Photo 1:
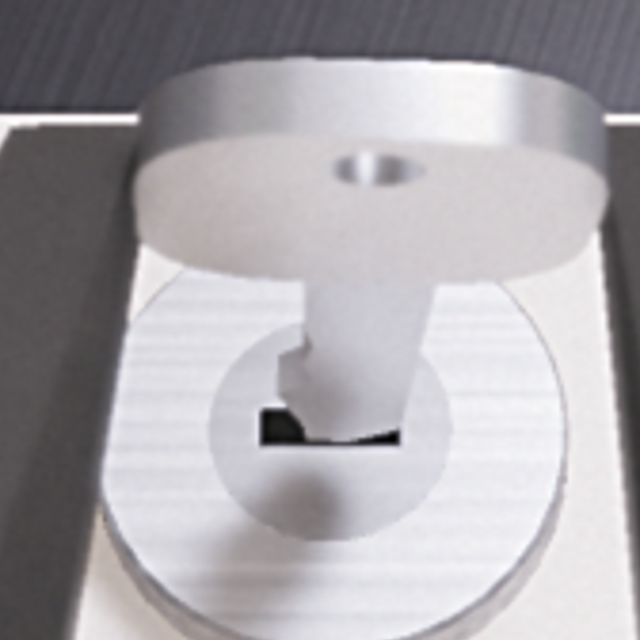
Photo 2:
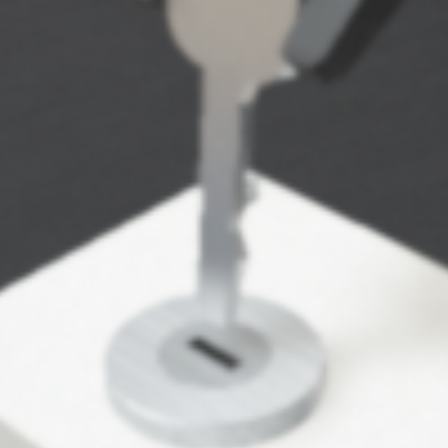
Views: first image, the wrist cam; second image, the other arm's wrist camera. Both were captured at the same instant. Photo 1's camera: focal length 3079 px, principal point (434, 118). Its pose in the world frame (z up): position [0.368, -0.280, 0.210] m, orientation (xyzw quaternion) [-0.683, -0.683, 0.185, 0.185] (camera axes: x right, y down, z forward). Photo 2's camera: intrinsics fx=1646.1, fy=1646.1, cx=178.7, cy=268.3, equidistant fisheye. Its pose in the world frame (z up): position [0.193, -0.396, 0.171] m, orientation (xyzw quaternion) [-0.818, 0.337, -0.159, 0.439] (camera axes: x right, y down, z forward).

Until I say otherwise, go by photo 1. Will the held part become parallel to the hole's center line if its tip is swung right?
Yes
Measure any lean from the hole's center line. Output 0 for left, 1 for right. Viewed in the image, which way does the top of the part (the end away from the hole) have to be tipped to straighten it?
0
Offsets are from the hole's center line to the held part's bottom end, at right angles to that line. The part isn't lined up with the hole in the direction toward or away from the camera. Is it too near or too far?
Too near
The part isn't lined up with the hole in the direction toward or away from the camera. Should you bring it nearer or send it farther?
Farther
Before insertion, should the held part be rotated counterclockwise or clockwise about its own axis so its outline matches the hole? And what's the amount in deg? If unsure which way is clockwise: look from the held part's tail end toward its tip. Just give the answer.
0°
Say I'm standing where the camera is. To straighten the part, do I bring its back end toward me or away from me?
Away
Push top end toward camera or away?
away
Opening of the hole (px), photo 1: (330, 427)
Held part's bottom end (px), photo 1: (328, 421)
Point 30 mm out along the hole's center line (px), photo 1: (311, 156)
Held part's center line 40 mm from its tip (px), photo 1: (369, 176)
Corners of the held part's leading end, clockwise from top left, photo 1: (307, 402), (349, 403), (348, 441), (307, 440)
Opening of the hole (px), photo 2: (214, 353)
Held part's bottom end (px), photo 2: (222, 321)
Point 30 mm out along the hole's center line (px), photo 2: (207, 127)
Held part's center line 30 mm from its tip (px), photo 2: (236, 72)
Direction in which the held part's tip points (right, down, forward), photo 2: [-0.04, 0.91, 0.41]
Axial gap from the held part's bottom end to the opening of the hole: 3.8 mm
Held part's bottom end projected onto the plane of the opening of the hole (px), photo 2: (223, 348)
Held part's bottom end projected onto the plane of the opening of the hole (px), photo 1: (330, 451)
